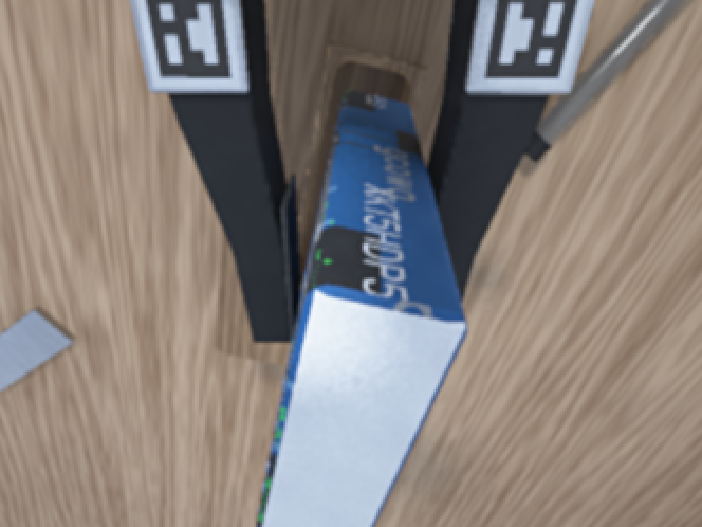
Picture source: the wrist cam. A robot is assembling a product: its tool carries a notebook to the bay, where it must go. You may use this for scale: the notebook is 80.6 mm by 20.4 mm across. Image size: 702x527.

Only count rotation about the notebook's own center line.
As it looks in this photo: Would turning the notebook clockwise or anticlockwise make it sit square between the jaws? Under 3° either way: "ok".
Anticlockwise

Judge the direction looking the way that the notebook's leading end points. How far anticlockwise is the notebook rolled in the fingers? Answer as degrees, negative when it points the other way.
-13

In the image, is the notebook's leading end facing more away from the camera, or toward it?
Away

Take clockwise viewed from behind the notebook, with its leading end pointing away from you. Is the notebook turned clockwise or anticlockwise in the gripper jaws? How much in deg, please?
Clockwise, 13°
